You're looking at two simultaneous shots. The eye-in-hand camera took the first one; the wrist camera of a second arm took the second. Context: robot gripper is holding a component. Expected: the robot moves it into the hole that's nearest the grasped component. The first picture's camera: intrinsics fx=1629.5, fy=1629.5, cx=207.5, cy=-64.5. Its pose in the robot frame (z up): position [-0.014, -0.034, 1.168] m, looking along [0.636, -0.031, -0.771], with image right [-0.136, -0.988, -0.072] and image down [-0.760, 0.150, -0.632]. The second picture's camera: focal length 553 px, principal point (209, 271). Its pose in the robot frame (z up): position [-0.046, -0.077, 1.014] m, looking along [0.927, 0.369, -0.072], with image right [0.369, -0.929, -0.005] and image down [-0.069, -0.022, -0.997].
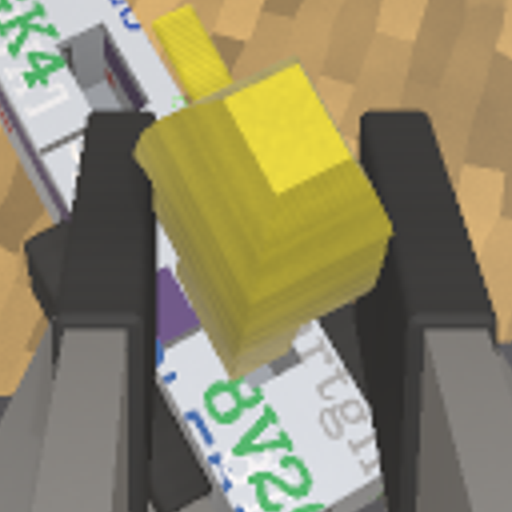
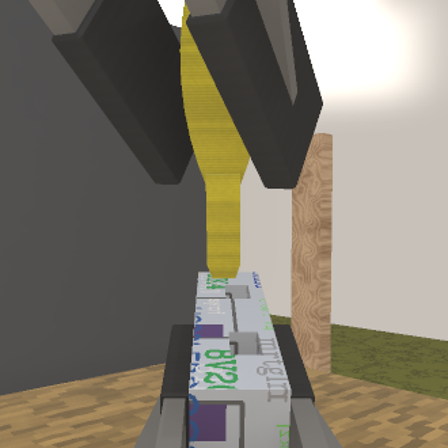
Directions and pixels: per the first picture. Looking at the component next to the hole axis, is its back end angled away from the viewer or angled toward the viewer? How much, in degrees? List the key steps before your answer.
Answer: If it were straight, the component would be seen about 16° from end-on
It's seen about 13° from end-on
Its back end leans 16 - 13 = 3° toward the viewer, so its tip points away from the viewer
Final answer: 3 degrees toward

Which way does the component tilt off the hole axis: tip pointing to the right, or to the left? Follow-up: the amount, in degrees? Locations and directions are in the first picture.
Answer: 2 degrees left

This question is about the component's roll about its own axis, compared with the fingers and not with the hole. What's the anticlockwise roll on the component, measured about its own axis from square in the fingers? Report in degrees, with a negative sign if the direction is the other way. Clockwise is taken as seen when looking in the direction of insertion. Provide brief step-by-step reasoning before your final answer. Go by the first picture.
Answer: Across its tip, its midline runs from (208, 330) to (248, 309)
Square in the fingers, that would run from (206, 319) to (251, 320)
So it's rolled about 28° anticlockwise
Final answer: 28

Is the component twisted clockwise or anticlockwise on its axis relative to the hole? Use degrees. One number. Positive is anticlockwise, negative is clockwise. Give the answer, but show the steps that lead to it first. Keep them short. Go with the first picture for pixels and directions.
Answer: Across its tip, its midline runs from (208, 330) to (248, 309)
Matched to the hole, that would run from (208, 331) to (248, 309)
So it's rolled about 2° clockwise
Final answer: -2

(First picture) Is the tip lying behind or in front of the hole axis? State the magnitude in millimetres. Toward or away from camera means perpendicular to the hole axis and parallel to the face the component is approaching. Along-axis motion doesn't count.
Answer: 4.7 mm in front

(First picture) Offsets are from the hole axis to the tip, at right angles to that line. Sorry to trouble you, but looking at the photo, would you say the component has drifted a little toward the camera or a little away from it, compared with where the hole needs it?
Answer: toward
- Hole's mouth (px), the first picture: (249, 327)
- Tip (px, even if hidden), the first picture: (228, 320)
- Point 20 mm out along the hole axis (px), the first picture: (259, 276)
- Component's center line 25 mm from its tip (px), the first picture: (246, 262)
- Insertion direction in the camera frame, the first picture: [-0.03, 0.48, 0.87]
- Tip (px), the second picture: (224, 270)
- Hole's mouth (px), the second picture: (244, 342)
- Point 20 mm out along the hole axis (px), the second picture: (246, 258)
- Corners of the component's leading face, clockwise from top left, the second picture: (213, 263), (235, 263), (235, 278), (212, 278)
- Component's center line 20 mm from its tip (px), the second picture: (223, 178)
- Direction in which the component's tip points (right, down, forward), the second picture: [0.02, 0.94, 0.34]
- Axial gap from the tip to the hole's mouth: 17.7 mm
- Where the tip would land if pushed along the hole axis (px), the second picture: (223, 346)
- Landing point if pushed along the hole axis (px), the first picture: (221, 362)

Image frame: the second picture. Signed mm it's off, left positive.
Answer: 4.8 mm
